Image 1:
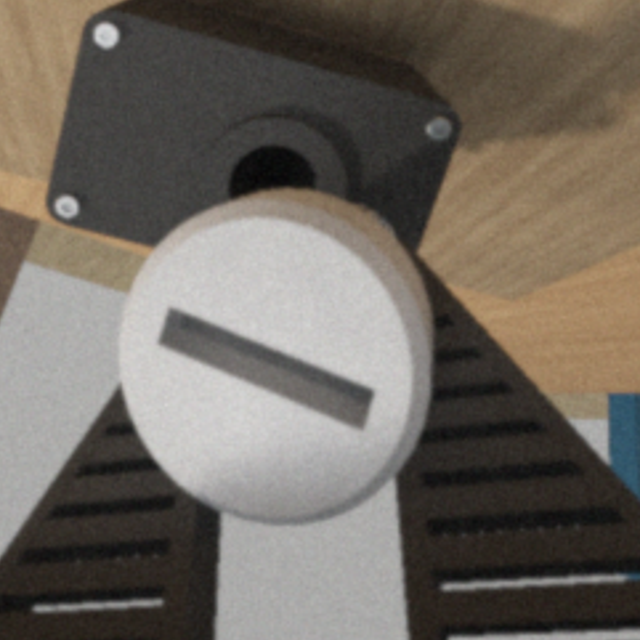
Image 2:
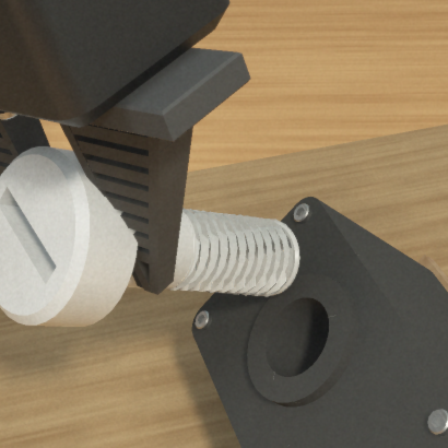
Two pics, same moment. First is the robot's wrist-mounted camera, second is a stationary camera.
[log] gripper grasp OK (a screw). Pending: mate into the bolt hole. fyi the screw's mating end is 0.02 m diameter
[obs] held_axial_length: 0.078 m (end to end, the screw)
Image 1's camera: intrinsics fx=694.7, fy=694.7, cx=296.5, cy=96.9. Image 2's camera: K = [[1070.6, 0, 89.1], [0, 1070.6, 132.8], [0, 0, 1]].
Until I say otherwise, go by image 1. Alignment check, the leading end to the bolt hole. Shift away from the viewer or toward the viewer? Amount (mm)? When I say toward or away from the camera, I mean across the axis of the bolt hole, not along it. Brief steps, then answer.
Image 1: leading end at (353, 247), bolt hole at (273, 187)
Image 2: leading end at (271, 258), bolt hole at (296, 336)
Let g be the gap along the axis, d the offset away from image 1's camera, and s the offset to the right in image 1
s ≈ 16.7 mm
In image 1 it looks 12.5 mm out along the axis: 0.36 g + 0.92 d - 0.14 s = 12.5
In image 2 it looks 14.4 mm out along the axis: 0.75 g - 0.02 d + 0.66 s = 14.4
Solving: g = 4.9 mm, d = 14.2 mm
Answer: Toward, 14.2 mm
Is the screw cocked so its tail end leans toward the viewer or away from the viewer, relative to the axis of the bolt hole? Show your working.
Leading end at (353, 247)
50 mm back along its center line: (309, 304)
If it were straight, that would be at (385, 392)
The difference has a component of 82.1 px toward the viewer
At about 5.73 px/mm, that's 82.1 / 5.73 = 14.3 mm
Its tail end leans asin(14.3 / 50) = 17° that way, so its leading end points away from the viewer
Answer: Toward
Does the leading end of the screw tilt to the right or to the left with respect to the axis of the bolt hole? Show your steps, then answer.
Leading end at (353, 247)
50 mm back along its center line: (309, 304)
If it were straight, that would be at (385, 392)
The difference has a component of 66.1 px to the left
At about 6.48 px/mm, that's 66.1 / 6.48 = 10.2 mm
Its tail end leans asin(10.2 / 50) = 12° that way, so its leading end points to the right
Answer: Right
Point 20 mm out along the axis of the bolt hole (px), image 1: (271, 224)
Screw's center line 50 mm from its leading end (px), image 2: (124, 243)
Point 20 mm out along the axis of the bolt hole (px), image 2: (238, 305)
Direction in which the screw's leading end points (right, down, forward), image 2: [0.77, 0.14, 0.62]
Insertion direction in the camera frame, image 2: [0.77, 0.45, 0.45]
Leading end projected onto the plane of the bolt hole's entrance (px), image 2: (284, 265)
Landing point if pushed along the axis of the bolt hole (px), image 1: (351, 237)
